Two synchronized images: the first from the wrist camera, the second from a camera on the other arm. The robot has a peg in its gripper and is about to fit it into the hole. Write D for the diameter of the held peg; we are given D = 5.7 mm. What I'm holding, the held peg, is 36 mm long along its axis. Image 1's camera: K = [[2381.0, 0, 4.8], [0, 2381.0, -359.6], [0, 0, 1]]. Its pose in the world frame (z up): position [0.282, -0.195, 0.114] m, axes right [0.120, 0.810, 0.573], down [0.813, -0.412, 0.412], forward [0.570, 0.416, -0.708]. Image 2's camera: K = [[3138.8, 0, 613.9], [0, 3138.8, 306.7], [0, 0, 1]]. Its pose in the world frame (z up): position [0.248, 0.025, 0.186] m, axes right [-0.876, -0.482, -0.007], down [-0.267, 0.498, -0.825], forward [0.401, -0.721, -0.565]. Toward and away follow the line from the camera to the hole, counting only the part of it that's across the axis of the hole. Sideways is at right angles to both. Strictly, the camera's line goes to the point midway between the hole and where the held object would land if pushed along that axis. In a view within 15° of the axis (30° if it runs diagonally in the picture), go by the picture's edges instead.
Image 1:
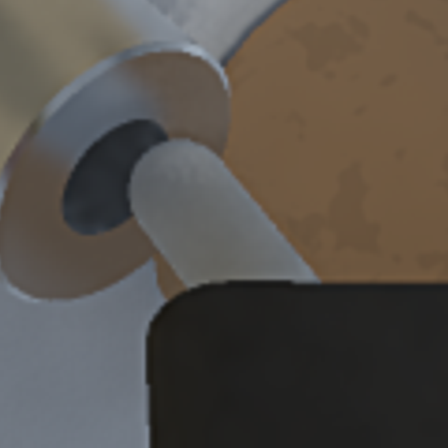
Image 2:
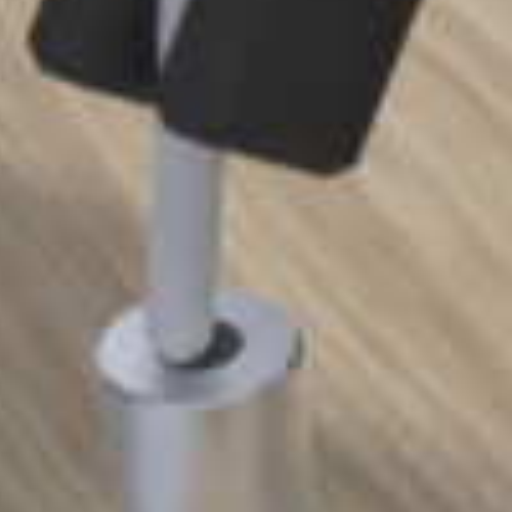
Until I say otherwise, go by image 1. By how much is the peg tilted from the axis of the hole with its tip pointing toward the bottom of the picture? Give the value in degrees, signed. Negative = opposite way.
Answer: -7
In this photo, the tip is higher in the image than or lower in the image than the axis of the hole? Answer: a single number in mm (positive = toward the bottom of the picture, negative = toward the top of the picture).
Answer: -2.2
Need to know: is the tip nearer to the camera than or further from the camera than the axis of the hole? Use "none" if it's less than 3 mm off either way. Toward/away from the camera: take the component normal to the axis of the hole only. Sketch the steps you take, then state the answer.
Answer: Image 1: tip at (156, 161), hole at (116, 177)
Image 2: tip at (176, 356), hole at (199, 344)
Let g be the gap along the axis, d the offset away from image 1's camera, and s the offset downward in image 1
s ≈ -2.2 mm
In image 1 it looks 1.1 mm out along the axis: 0.82 g + 0.57 d + 0.01 s = 1.1
In image 2 it looks -1.9 mm across the axis (right is positive): -0.98 d + 0.21 s = -1.9
Solving: g = 0.3 mm, d = 1.5 mm
Final answer: none
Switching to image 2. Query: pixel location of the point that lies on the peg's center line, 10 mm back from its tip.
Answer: (183, 249)
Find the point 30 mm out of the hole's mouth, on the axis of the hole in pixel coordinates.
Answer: (167, 31)
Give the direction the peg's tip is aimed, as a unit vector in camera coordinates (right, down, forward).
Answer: [-0.12, 0.88, 0.46]
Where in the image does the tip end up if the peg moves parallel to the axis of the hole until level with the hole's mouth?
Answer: (177, 358)
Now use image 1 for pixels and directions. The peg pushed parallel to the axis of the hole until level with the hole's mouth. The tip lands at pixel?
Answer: (153, 159)
